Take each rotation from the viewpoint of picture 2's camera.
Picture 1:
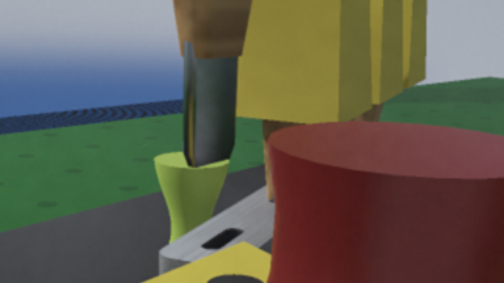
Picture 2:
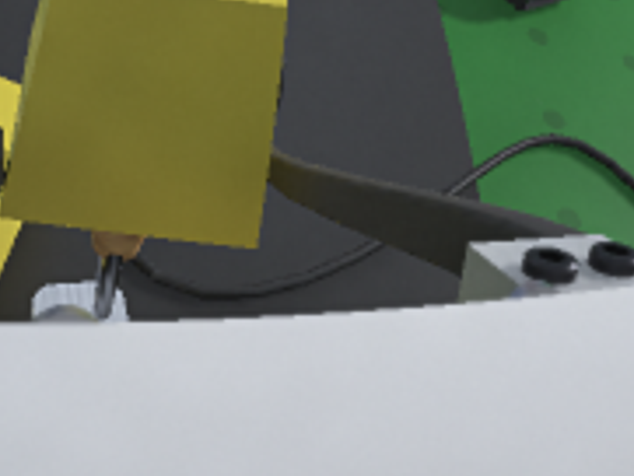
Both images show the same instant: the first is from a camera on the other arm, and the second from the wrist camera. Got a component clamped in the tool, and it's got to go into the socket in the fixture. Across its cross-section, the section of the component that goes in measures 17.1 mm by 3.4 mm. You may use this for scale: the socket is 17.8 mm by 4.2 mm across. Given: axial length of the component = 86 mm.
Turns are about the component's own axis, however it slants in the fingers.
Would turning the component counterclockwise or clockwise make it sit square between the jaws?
counterclockwise

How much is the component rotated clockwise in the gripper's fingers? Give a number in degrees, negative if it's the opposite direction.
+9
